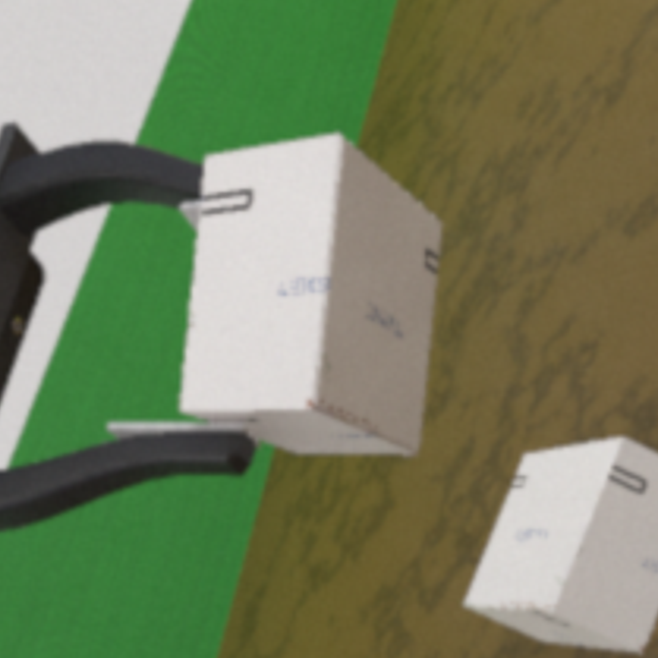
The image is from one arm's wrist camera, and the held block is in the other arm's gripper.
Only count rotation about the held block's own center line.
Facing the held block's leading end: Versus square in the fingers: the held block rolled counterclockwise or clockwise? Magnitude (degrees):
19° counterclockwise
